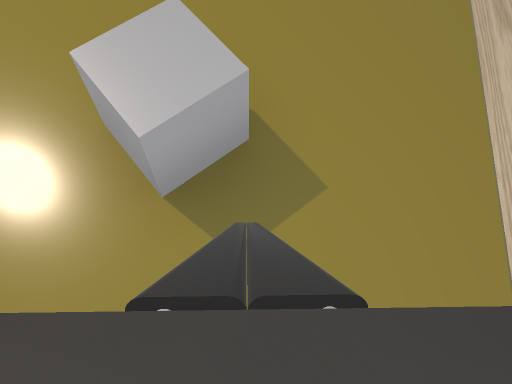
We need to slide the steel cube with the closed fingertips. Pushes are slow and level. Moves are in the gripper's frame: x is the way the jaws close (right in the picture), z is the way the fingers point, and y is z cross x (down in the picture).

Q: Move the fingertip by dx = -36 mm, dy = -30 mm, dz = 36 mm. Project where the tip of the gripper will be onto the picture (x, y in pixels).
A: (152, 116)

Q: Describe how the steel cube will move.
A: It slides, and turns clockwise by about 10° (seen from above).
